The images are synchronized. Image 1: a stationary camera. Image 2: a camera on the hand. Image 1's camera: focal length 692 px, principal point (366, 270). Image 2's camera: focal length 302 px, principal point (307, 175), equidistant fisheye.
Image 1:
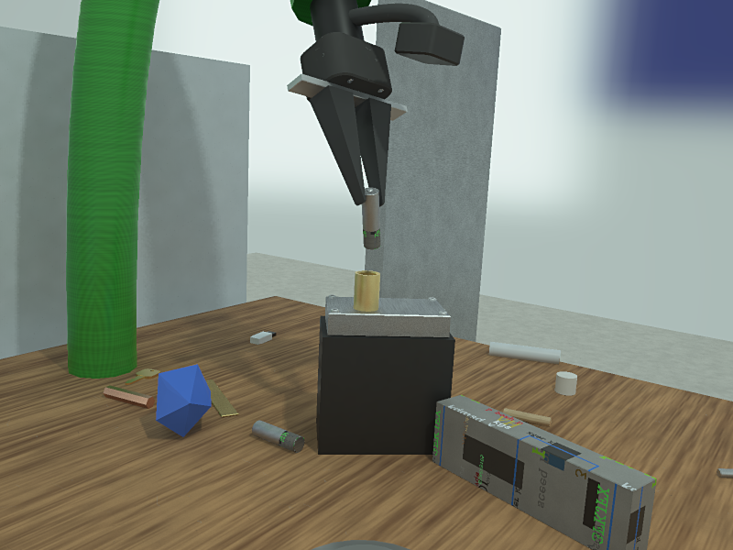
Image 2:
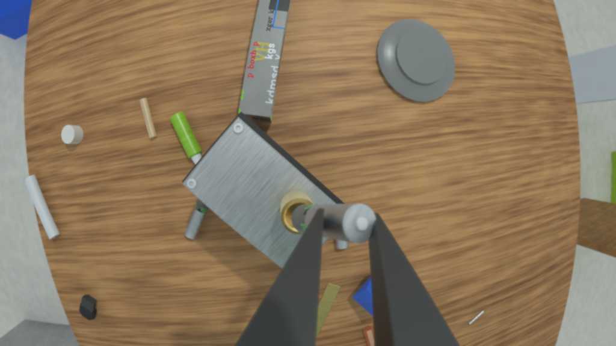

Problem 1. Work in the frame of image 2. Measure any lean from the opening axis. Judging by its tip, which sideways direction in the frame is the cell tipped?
Left
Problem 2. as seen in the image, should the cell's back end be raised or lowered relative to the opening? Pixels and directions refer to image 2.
it should be lowered.
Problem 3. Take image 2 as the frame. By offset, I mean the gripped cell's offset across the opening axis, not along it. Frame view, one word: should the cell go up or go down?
down
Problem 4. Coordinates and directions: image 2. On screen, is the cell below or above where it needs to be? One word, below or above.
above
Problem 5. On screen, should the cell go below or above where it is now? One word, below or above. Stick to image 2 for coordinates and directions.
below
